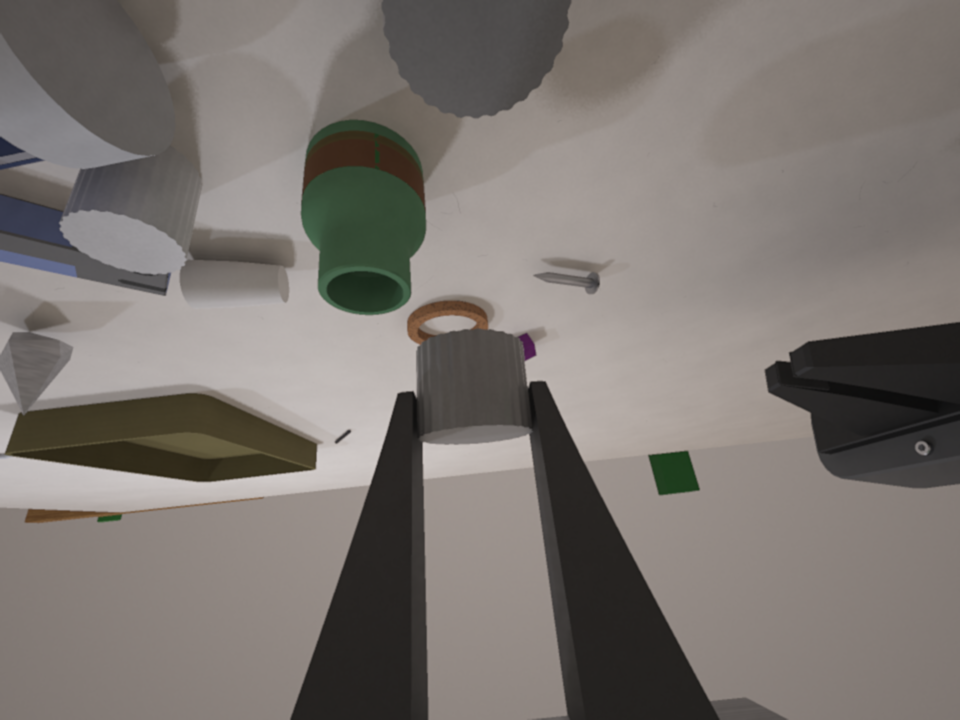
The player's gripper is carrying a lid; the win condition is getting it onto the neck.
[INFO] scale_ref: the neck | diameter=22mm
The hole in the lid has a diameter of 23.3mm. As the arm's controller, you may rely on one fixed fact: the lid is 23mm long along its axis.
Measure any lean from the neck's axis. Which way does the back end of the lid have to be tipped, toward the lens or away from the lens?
Toward the lens
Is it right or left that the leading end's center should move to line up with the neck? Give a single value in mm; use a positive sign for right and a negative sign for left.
-25.5
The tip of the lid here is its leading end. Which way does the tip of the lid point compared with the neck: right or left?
Right
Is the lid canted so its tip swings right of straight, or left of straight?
Right
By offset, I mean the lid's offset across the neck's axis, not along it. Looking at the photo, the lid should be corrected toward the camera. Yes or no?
Yes
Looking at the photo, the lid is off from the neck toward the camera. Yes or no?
No
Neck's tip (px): [366, 293]
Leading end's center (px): [469, 350]
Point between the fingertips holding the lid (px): [472, 395]
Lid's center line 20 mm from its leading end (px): [474, 423]
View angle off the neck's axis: 57 degrees
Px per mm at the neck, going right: 4.2
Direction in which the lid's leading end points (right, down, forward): [-0.07, -0.94, 0.32]
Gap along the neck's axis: 10.8 mm
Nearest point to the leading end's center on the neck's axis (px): [365, 332]
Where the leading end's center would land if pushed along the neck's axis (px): [466, 316]
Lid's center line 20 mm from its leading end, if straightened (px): [477, 422]
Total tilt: 4 degrees
